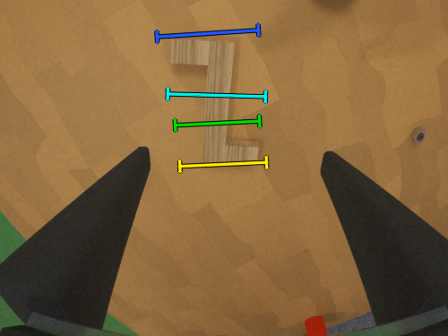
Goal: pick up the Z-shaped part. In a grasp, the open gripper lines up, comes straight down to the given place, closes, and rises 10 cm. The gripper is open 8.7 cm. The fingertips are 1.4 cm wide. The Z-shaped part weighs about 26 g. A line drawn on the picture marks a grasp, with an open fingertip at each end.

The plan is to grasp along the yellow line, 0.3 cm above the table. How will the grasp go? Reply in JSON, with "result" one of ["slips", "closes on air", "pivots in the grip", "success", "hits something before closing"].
{"result": "slips"}
